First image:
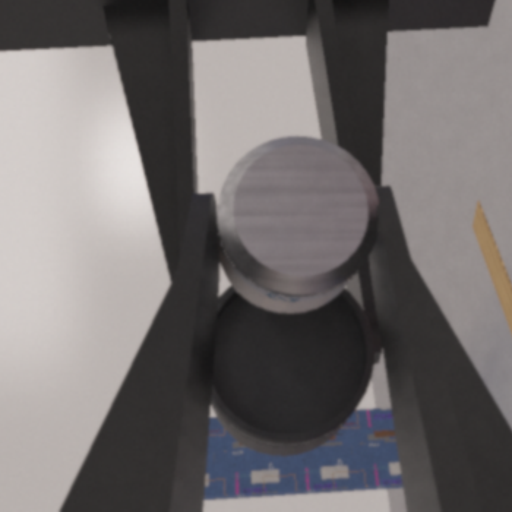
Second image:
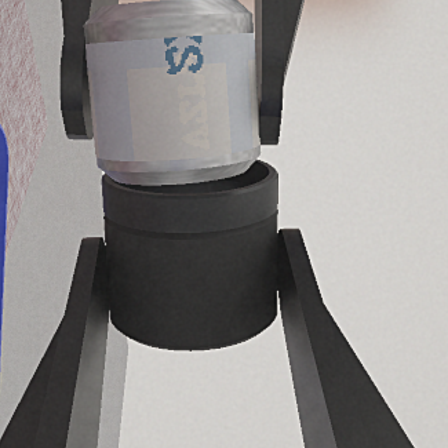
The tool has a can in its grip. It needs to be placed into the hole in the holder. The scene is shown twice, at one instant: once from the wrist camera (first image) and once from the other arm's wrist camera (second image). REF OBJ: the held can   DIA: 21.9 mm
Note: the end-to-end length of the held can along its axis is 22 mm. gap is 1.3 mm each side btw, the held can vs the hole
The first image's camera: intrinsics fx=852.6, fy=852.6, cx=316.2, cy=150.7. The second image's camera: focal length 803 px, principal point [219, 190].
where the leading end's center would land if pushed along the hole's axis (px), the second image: [181, 200]

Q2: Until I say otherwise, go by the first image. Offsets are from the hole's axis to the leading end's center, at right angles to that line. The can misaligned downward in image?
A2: No

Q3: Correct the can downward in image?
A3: Yes
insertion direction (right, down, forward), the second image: [0.02, 0.96, 0.27]
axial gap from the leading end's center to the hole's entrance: 4 mm

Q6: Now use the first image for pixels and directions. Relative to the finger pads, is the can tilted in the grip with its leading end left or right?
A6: left
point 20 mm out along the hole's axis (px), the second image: [186, 40]

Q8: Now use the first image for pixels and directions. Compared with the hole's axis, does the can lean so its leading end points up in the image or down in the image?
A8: up
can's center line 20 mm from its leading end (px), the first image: [299, 212]
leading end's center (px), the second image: [180, 173]
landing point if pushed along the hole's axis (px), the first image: [286, 252]
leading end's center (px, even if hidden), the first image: [287, 244]

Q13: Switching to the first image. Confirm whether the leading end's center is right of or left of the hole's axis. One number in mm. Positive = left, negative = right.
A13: 0
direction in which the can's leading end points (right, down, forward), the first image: [-0.11, 0.32, 0.94]
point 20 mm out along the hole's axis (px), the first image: [291, 320]
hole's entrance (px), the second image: [190, 172]

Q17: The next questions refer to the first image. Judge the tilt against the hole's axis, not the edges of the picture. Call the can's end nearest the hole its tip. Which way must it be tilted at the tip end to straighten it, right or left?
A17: right

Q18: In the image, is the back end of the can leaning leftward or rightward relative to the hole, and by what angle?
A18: Rightward, 3°
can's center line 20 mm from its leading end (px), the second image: [168, 21]
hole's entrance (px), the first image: [287, 350]
